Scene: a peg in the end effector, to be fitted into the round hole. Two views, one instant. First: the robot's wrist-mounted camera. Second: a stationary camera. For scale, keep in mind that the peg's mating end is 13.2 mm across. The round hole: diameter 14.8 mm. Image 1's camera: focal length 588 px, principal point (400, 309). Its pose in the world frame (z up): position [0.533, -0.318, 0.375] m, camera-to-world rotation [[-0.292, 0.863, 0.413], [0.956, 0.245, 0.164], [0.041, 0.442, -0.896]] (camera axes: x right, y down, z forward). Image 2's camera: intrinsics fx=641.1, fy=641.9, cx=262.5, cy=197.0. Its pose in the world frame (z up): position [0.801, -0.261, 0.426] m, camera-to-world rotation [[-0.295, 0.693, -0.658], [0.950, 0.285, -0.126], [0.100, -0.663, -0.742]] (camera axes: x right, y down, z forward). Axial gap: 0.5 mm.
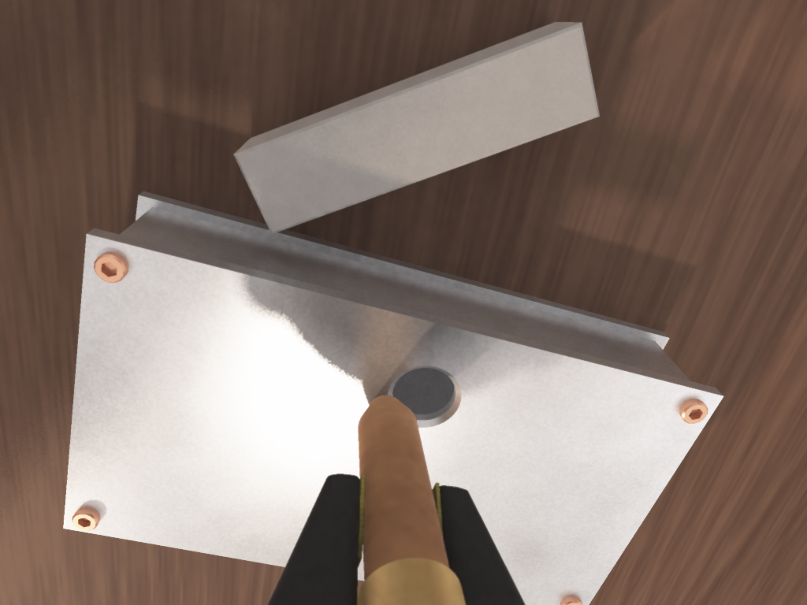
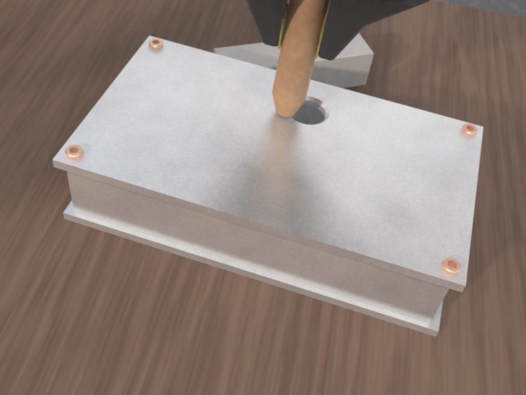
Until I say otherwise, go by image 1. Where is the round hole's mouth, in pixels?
(424, 397)
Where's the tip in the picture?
(385, 409)
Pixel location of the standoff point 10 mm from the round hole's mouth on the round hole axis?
(428, 424)
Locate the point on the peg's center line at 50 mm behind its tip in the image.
(407, 579)
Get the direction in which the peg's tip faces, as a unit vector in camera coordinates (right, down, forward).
[-0.09, -0.37, 0.93]
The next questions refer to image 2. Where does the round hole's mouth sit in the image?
(308, 110)
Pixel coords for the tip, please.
(285, 111)
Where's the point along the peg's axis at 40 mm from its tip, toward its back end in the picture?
(305, 18)
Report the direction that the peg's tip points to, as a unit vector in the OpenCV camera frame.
[-0.15, 0.72, 0.68]
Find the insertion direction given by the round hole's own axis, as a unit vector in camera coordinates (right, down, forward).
[-0.10, 0.66, 0.74]
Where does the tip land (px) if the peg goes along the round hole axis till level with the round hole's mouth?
(285, 112)
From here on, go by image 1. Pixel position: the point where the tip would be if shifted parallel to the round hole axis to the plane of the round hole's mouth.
(385, 407)
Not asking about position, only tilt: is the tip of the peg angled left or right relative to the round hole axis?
Left
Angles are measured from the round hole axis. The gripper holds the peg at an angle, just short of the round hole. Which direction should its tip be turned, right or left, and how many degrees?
Right, 3 degrees
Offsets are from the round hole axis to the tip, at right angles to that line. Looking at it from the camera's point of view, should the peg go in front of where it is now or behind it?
front
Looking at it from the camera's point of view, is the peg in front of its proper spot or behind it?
behind
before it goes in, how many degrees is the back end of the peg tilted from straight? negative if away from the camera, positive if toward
+4°
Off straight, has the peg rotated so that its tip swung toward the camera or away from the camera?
Away from the camera
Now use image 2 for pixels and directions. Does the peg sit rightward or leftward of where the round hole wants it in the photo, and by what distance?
Leftward, 8.7 mm
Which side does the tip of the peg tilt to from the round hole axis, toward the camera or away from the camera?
Toward
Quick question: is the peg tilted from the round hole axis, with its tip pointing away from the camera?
No
